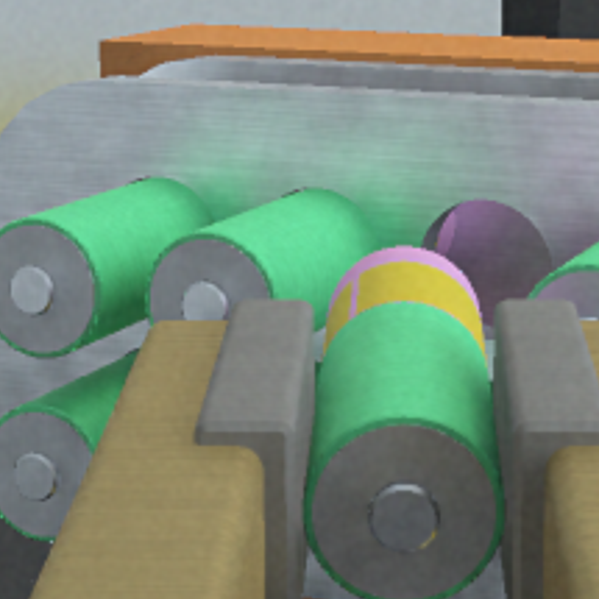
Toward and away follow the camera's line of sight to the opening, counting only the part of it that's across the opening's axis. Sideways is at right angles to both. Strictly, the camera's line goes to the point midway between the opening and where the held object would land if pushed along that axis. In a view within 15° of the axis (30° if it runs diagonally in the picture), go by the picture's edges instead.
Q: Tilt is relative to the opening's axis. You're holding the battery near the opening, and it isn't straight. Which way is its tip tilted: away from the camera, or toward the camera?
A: away
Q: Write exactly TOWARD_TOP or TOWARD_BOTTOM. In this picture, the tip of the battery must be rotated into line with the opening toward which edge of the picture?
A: TOWARD_BOTTOM
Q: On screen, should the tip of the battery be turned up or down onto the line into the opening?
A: down
